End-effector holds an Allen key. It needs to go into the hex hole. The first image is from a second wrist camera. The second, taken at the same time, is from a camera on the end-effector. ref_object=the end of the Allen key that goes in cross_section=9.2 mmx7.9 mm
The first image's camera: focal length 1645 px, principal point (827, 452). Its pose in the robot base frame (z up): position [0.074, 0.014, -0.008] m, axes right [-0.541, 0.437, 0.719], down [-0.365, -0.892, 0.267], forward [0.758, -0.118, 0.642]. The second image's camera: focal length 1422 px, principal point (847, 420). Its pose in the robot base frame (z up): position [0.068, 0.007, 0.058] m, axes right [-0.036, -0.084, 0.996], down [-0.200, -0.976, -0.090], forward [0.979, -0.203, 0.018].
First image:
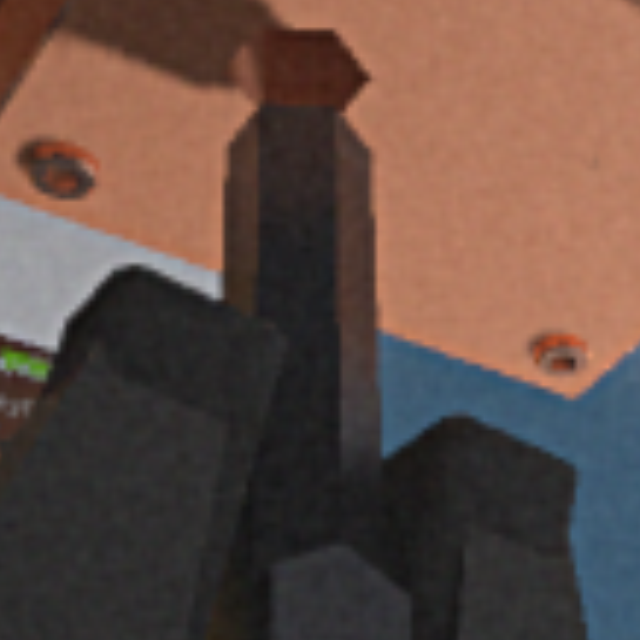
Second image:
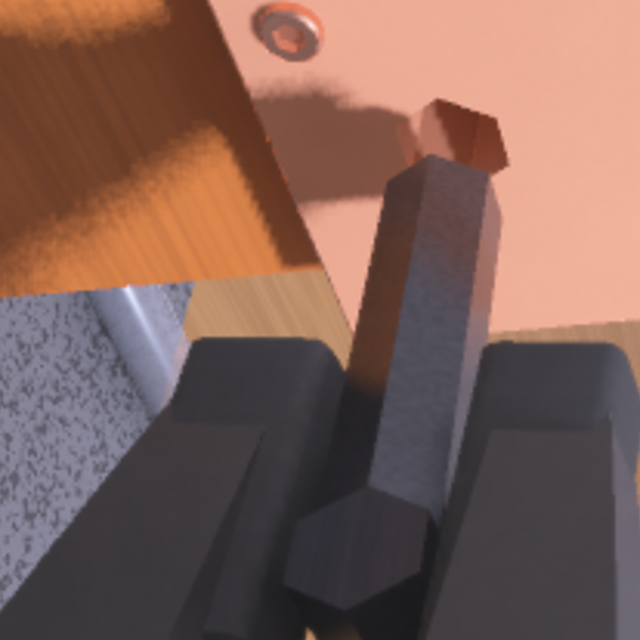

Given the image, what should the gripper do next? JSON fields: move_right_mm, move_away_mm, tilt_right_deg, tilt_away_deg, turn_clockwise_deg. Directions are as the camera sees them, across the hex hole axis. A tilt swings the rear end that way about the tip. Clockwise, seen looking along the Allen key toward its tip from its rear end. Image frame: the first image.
{"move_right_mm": -0.1, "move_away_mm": -0.1, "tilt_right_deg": 0, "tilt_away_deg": 0, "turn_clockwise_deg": 0}
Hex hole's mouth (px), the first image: (298, 74)
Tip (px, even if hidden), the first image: (299, 143)
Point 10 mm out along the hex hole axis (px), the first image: (298, 183)
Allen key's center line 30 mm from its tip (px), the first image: (300, 531)
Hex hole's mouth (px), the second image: (452, 146)
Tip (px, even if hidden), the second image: (446, 195)
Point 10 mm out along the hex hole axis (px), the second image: (439, 226)
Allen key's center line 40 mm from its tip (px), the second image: (374, 620)
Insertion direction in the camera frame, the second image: [-0.08, -0.74, 0.66]
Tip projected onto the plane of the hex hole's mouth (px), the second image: (454, 147)
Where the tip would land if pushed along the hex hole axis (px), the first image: (299, 76)
